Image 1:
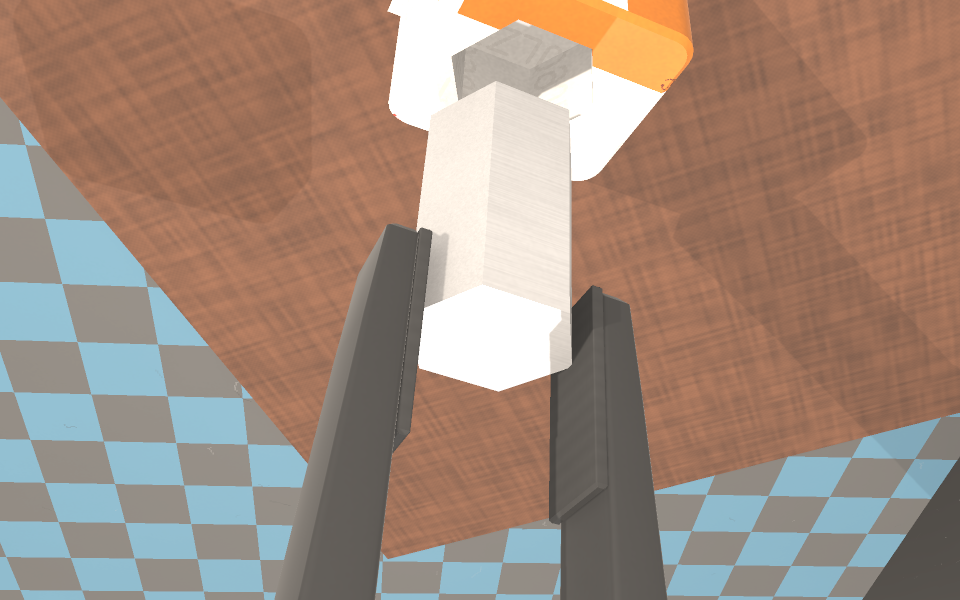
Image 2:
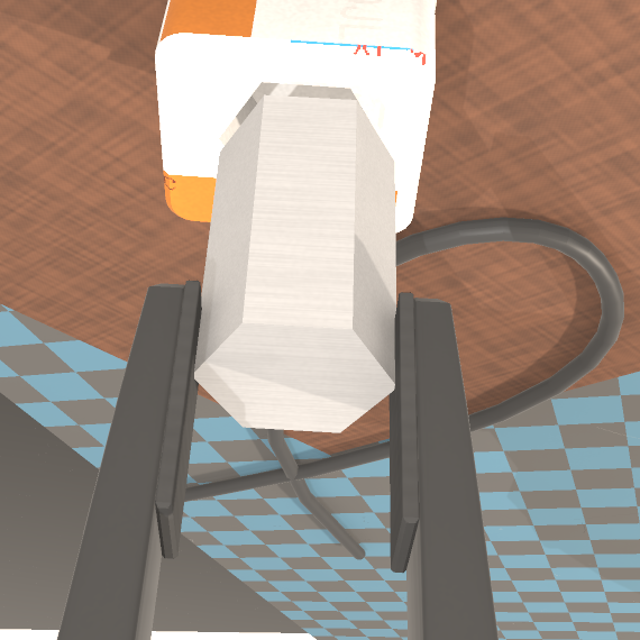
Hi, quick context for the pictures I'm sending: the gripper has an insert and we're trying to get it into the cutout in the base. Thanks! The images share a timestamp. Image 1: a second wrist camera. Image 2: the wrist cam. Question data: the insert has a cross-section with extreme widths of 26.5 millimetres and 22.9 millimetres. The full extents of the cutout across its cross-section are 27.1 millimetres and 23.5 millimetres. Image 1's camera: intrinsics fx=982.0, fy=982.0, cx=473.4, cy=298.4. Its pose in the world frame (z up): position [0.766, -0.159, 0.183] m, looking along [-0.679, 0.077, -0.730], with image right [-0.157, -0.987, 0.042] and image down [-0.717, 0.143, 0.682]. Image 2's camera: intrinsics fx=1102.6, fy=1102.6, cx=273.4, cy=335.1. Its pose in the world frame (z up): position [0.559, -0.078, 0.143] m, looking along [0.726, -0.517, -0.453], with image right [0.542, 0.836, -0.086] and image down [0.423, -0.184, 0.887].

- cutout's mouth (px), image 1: (523, 83)
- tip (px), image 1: (502, 142)
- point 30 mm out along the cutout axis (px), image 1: (520, 217)
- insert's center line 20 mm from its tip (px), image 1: (497, 229)
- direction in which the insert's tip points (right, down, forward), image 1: [0.06, -0.79, 0.61]
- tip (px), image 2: (307, 156)
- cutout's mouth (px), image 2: (302, 144)
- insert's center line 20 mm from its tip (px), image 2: (301, 255)
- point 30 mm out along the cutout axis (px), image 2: (288, 282)
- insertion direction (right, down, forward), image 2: [0.08, -0.77, 0.63]
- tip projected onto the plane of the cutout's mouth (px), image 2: (310, 117)
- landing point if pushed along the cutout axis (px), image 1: (504, 103)

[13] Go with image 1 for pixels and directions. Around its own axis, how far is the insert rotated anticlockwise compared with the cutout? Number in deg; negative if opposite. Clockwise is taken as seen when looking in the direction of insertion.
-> 0

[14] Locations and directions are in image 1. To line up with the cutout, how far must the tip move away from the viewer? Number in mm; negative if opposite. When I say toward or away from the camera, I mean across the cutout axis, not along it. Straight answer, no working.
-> -4.7

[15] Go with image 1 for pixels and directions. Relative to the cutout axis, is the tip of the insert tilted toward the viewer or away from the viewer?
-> away

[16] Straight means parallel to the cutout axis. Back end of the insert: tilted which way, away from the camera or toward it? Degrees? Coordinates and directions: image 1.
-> Toward the camera, 2°

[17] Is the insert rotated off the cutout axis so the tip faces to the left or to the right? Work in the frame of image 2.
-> left

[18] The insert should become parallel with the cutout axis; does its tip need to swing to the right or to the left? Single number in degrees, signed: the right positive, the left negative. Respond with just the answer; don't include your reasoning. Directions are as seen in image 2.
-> 2
